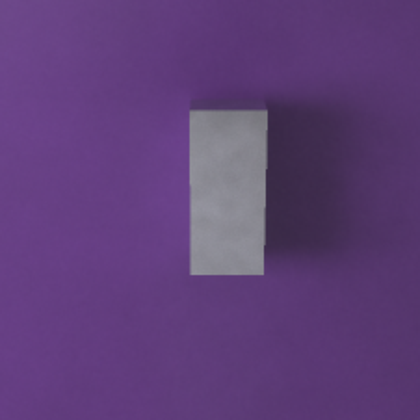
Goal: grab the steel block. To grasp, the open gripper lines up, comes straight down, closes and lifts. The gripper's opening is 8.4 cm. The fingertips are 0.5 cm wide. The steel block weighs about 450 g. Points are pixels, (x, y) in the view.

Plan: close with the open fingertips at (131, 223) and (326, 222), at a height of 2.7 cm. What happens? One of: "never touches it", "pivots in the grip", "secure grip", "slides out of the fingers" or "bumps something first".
never touches it
